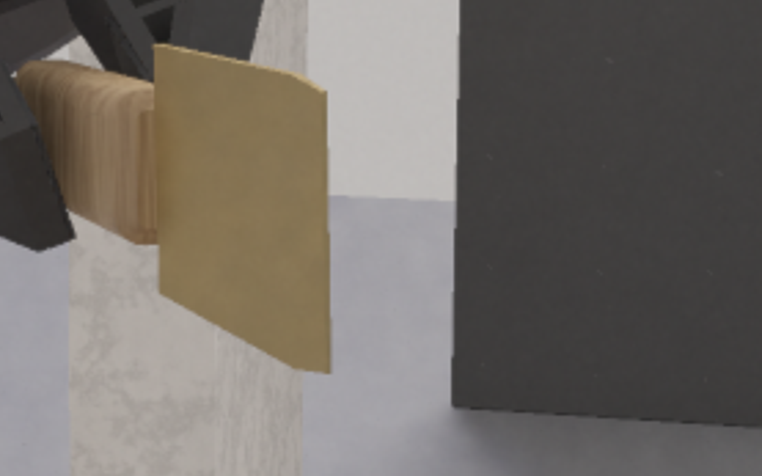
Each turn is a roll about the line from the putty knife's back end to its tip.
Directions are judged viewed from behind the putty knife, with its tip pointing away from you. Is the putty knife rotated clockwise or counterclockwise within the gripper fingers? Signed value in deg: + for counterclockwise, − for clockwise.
19
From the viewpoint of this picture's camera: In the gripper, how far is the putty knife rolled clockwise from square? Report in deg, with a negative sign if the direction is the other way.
19
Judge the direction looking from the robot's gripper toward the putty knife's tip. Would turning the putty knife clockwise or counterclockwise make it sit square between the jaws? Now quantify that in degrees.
19° clockwise
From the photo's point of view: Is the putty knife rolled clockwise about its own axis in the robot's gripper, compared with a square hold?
yes
